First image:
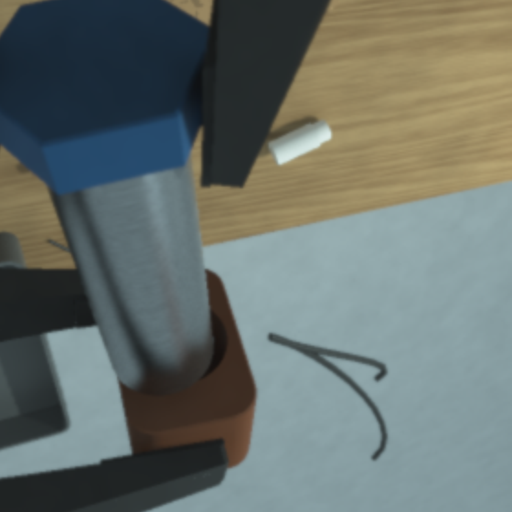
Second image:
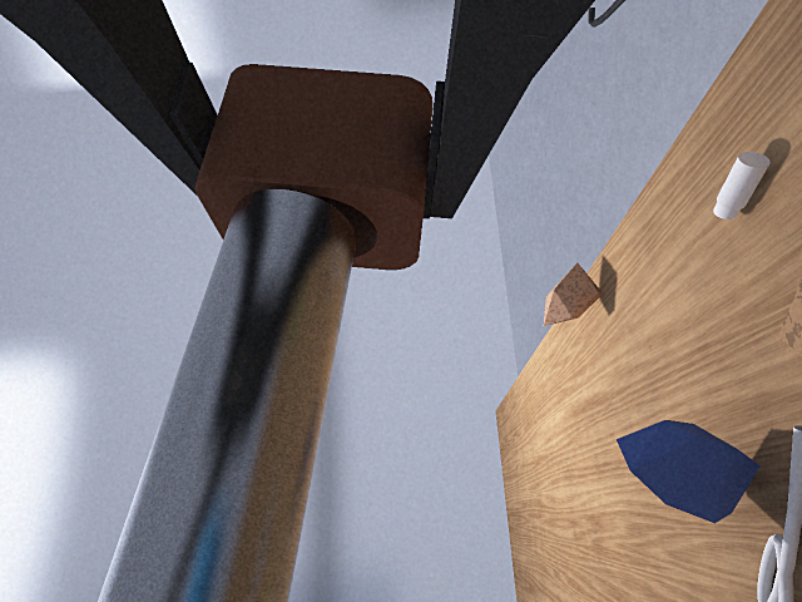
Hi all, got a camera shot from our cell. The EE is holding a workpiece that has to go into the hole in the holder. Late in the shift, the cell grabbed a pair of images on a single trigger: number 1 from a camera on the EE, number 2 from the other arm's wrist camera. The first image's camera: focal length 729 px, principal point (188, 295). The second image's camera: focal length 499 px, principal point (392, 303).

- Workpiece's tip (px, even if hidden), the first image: (162, 352)
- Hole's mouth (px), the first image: (176, 340)
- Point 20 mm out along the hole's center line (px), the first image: (175, 297)
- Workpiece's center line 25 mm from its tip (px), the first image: (150, 301)
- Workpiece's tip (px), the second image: (297, 224)
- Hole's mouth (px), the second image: (319, 230)
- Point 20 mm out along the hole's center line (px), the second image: (304, 306)
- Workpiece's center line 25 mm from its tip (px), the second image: (271, 321)
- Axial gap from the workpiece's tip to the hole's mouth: 2 mm
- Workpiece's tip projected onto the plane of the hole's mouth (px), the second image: (298, 217)
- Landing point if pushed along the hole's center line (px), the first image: (162, 355)
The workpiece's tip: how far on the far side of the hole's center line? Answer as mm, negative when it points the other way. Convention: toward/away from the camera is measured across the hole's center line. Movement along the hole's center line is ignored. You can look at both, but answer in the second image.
-4
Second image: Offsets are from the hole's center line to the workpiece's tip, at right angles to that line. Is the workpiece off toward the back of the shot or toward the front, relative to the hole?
Toward the front
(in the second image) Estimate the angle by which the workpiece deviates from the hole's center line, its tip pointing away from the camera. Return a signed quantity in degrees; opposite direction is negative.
4
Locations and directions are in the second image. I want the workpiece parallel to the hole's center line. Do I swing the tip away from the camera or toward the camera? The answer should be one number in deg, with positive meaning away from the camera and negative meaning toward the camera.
-4
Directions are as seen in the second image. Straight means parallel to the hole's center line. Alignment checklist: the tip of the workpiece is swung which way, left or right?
right
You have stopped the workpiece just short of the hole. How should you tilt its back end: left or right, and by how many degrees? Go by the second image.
Right, 2°
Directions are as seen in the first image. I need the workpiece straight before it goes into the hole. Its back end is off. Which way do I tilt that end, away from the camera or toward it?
Away from the camera.
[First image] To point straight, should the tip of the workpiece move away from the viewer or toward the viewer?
toward
